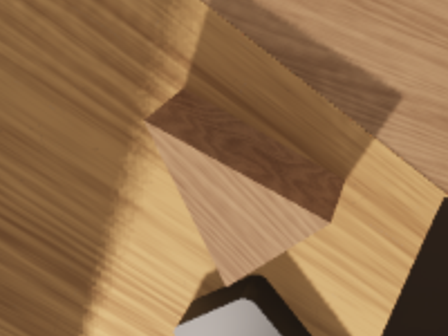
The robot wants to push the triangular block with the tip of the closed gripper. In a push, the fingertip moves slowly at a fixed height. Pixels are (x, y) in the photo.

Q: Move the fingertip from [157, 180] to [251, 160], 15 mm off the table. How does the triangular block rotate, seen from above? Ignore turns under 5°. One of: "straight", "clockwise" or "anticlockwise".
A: clockwise

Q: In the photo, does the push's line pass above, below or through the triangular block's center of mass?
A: Above it

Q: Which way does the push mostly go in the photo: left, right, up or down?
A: right
